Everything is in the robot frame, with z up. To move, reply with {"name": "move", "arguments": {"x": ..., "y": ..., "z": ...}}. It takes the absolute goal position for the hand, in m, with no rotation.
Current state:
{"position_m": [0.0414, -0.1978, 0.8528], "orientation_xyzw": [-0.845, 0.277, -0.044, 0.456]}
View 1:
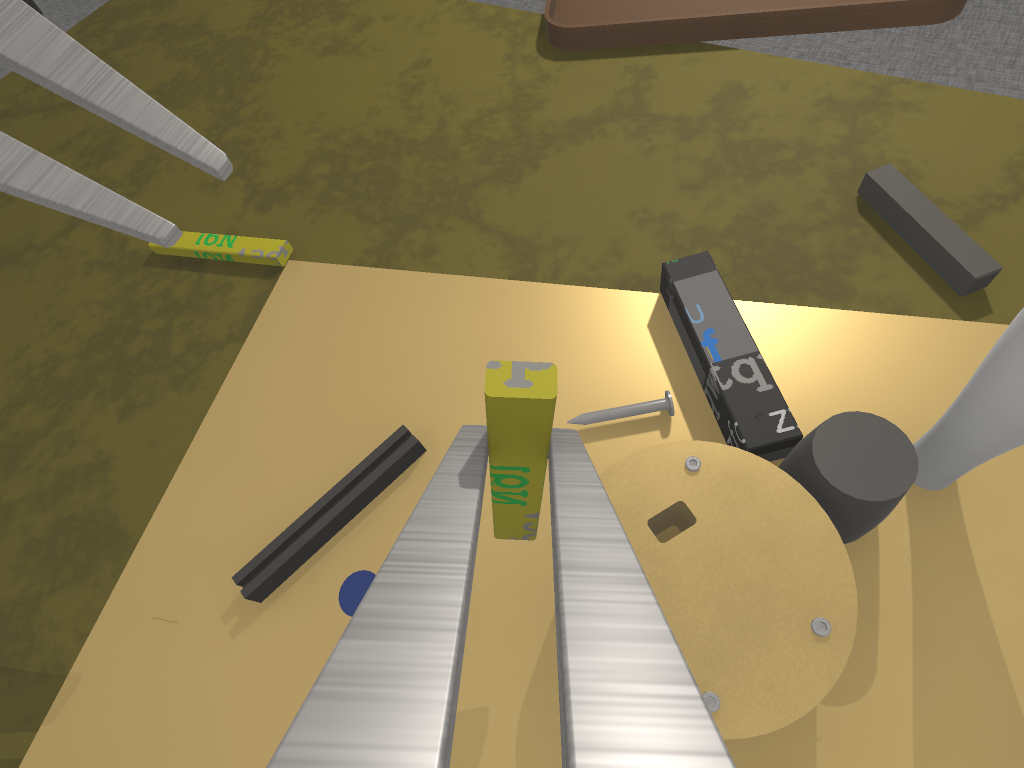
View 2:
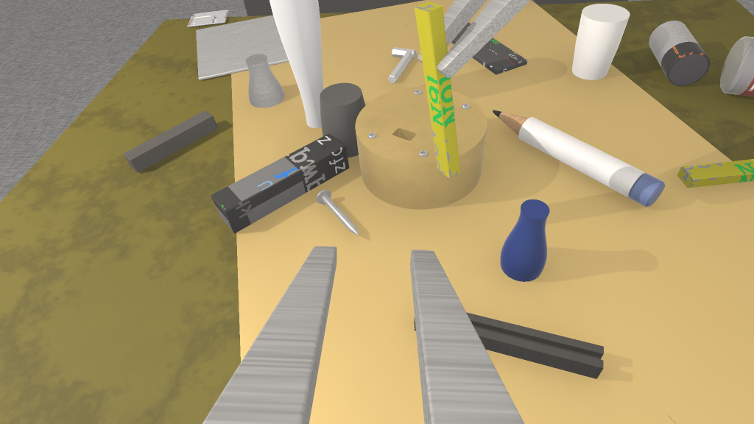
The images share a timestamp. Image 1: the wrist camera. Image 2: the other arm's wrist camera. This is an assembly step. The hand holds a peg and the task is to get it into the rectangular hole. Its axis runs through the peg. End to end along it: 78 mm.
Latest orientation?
[-0.845, 0.277, -0.044, 0.456]

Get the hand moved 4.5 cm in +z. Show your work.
Now at [0.0414, -0.1978, 0.8528]
Move by [0.0000, 0.0000, 0.0450]
x: 0.0414 + 0.0000 = 0.0414
y: -0.1978 + 0.0000 = -0.1978
z: 0.8528 + 0.0450 = 0.8978
Answer: {"name": "move", "arguments": {"x": 0.0414, "y": -0.1978, "z": 0.8978}}

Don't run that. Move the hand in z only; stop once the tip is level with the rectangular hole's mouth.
{"name": "move", "arguments": {"x": 0.0414, "y": -0.1978, "z": 0.8479}}
